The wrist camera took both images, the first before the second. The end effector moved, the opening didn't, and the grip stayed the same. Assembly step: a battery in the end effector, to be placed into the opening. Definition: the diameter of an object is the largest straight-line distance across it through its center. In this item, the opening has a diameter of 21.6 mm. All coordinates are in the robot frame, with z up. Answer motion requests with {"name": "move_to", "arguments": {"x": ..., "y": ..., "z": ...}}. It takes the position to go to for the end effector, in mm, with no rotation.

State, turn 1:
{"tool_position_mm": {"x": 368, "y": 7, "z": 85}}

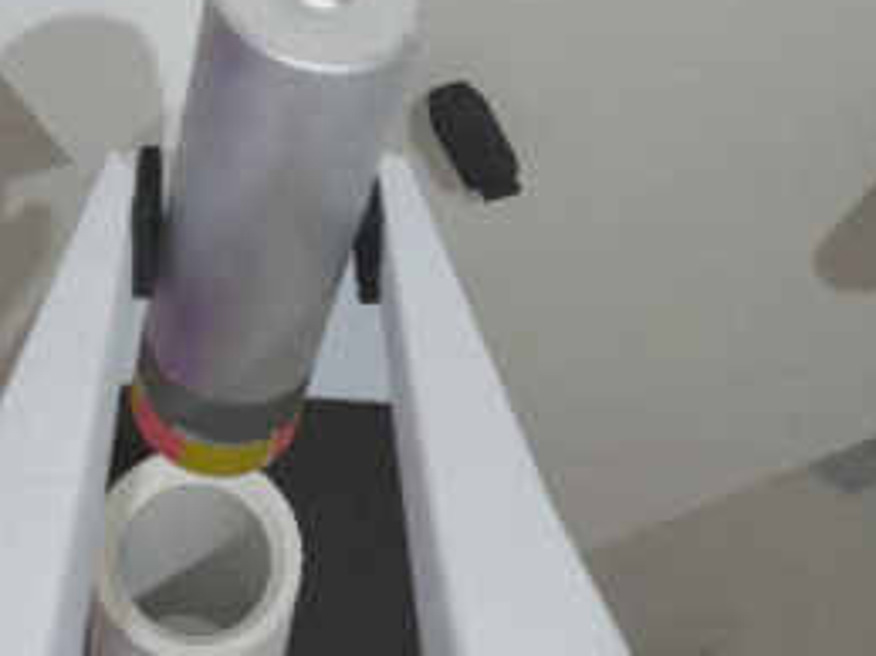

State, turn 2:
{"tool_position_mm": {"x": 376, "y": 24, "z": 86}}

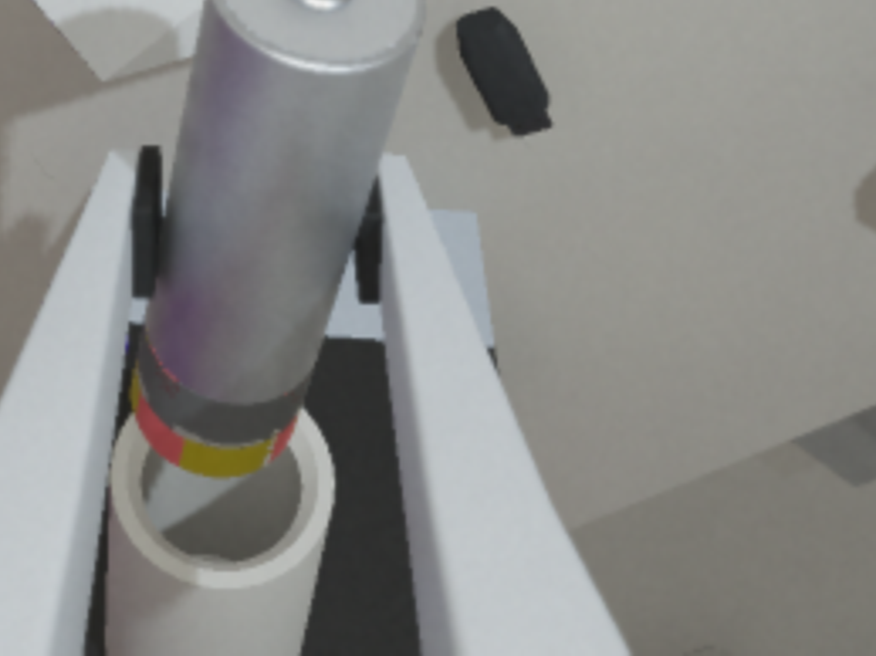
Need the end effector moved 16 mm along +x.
{"name": "move_to", "arguments": {"x": 392, "y": 24, "z": 86}}
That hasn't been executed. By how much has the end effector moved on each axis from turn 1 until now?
{"x": 8, "y": 17, "z": 1}
